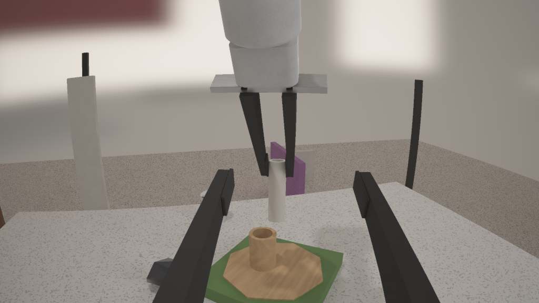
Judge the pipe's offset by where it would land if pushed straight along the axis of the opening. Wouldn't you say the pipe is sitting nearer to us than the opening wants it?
Yes
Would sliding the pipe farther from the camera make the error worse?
No
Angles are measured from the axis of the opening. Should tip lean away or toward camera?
away
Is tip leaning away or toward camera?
toward
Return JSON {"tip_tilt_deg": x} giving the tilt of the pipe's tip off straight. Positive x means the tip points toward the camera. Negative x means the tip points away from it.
{"tip_tilt_deg": 5}
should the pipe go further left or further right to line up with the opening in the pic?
further left
